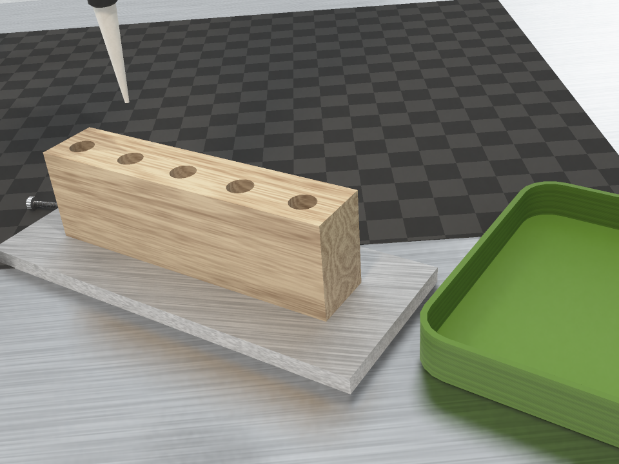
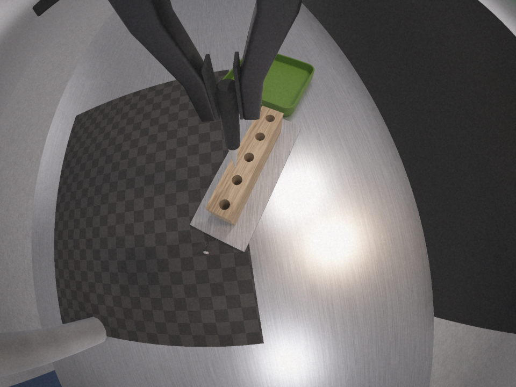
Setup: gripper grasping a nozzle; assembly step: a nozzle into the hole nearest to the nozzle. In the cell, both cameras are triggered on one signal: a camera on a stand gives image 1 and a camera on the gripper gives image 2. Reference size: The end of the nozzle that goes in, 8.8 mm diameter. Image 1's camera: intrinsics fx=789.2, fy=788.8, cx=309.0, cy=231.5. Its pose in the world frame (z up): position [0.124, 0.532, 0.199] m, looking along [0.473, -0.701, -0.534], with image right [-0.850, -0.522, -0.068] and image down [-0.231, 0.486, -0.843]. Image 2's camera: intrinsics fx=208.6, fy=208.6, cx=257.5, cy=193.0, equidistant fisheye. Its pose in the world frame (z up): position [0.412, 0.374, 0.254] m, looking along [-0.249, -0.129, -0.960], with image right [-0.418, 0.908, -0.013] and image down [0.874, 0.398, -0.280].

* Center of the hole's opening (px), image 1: (130, 158)
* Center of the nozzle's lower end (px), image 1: (127, 102)
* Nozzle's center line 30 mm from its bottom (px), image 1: (110, 31)
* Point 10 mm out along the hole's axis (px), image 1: (126, 137)
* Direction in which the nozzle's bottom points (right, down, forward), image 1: [0.07, 0.80, 0.59]
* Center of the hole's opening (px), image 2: (237, 180)
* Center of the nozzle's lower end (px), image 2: (235, 166)
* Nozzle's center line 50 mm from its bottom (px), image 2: (232, 138)
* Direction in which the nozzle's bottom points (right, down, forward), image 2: [-0.05, 0.28, 0.96]
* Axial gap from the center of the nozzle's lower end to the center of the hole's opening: 26 mm
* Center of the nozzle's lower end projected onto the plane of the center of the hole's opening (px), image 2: (238, 176)
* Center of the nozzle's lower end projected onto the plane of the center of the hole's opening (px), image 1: (138, 159)

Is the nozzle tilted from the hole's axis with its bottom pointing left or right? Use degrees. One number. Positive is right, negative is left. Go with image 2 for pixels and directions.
-4

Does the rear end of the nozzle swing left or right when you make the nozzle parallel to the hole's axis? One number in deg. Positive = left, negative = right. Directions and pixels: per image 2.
4

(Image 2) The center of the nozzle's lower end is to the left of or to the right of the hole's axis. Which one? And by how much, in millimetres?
Right, 2 mm

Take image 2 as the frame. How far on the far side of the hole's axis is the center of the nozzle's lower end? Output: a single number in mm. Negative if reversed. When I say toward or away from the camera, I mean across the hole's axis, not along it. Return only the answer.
4

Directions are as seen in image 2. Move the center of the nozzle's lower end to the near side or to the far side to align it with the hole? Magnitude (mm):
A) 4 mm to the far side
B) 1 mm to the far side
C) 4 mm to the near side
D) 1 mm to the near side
C
